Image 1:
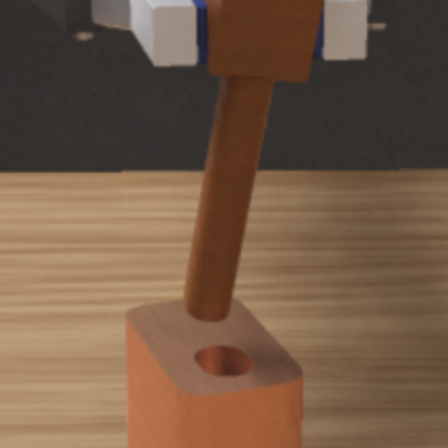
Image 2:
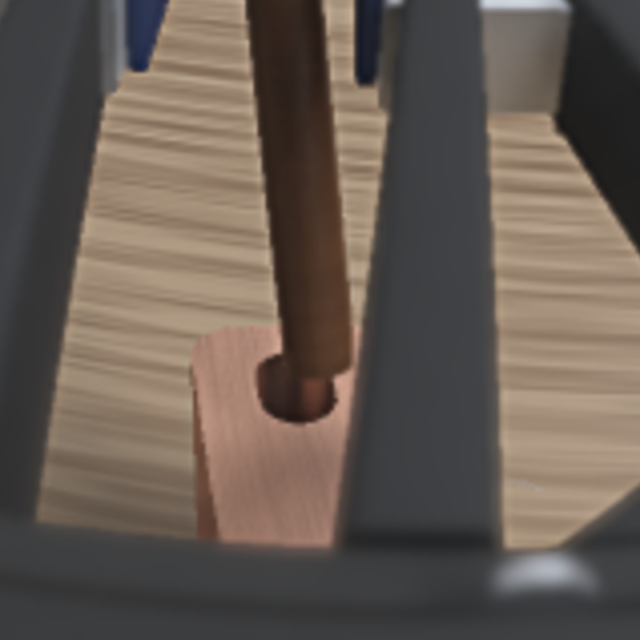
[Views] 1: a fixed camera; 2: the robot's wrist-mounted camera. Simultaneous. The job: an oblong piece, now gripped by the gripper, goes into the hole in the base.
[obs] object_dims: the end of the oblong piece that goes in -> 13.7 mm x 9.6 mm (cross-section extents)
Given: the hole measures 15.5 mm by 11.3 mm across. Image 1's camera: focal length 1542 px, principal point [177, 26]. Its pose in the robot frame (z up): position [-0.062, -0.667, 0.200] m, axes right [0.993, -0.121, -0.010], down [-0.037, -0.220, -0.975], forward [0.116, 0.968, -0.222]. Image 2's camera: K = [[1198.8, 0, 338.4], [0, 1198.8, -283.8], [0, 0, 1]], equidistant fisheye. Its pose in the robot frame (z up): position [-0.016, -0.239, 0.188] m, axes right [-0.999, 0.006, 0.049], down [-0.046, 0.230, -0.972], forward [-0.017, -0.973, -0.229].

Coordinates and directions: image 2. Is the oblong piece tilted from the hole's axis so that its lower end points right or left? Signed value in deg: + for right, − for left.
8
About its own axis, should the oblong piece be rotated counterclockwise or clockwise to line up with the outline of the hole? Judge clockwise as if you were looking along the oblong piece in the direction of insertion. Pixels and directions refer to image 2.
counterclockwise
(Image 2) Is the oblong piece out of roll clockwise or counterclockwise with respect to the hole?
clockwise
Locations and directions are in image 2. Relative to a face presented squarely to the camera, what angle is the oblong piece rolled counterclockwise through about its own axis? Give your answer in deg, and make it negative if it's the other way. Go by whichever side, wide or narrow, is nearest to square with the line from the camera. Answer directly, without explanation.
-5
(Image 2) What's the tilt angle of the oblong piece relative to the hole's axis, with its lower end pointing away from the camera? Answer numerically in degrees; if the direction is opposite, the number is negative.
-13
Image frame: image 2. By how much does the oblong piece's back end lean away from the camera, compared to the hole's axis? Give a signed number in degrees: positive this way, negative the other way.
13
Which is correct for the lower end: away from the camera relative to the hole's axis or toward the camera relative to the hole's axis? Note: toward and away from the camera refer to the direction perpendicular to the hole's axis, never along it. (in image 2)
toward
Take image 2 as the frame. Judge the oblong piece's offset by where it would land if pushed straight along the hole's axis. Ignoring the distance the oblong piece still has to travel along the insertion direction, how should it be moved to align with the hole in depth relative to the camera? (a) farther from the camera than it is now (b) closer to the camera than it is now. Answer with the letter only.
a
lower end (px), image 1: [206, 303]
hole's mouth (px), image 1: [223, 361]
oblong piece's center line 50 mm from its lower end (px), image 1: [243, 97]
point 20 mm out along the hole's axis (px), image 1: [223, 272]
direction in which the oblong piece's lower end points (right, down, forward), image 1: [-0.14, 0.90, 0.42]
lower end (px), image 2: [319, 354]
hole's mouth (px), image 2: [295, 386]
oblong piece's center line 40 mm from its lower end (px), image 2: [292, 87]
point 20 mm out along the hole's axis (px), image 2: [299, 287]
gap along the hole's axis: 11.4 mm
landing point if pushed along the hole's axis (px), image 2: [316, 409]
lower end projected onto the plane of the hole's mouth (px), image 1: [206, 352]
